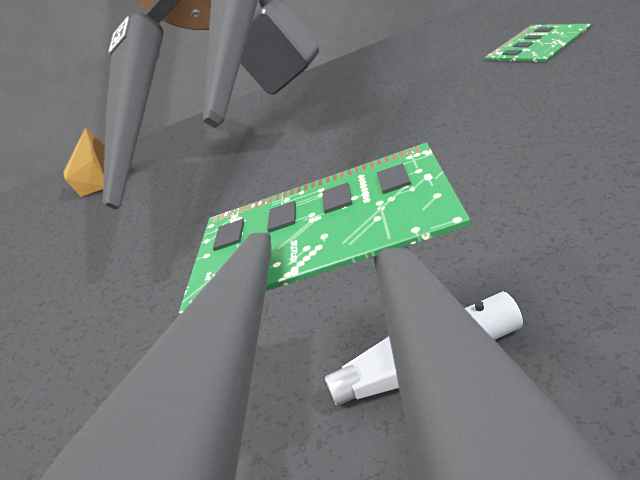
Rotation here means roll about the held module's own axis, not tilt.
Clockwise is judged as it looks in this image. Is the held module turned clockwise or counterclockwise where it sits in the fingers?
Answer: counterclockwise

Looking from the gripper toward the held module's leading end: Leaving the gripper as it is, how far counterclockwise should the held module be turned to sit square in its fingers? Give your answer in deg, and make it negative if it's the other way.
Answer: -19.2

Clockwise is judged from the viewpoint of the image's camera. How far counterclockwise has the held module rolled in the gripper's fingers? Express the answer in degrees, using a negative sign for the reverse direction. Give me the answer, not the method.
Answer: 19.2

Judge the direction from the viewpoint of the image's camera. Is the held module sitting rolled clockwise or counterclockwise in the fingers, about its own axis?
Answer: counterclockwise
